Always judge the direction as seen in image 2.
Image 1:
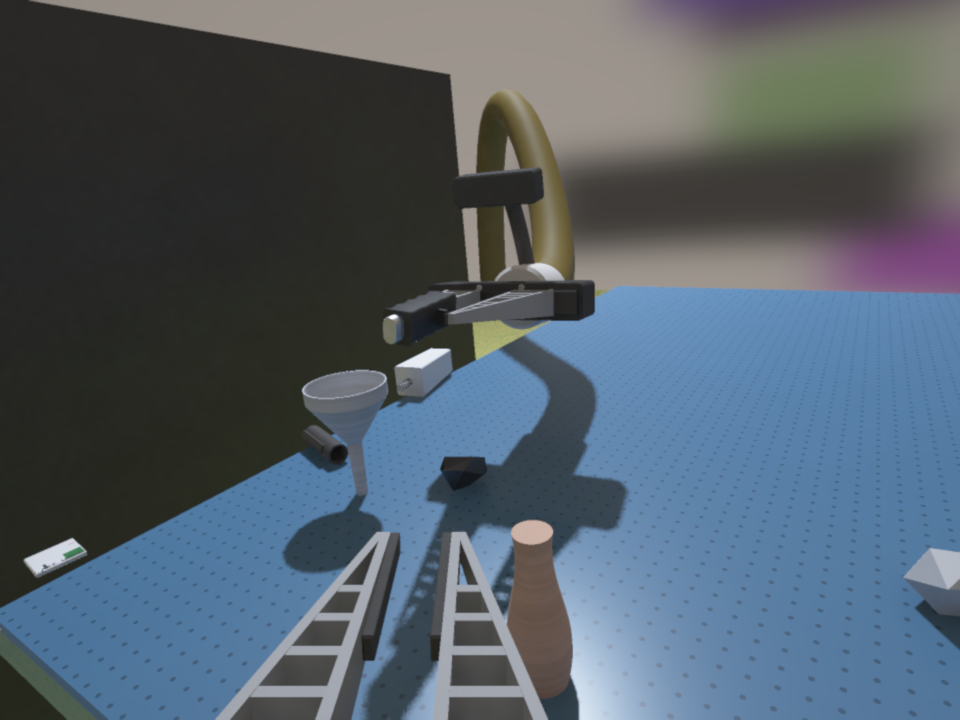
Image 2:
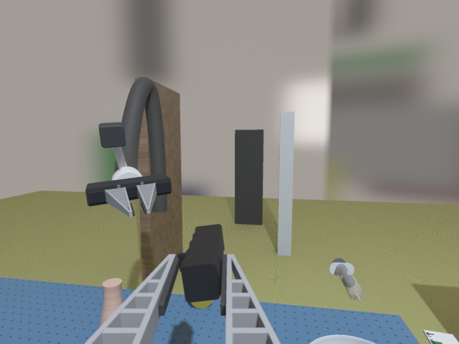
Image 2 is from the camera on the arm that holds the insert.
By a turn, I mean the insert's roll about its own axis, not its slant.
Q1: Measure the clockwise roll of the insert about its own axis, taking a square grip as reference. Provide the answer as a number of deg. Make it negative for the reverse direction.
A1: -7

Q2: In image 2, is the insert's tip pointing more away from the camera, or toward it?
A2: Away

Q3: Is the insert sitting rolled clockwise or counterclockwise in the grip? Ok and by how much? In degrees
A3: Counterclockwise, 7 degrees
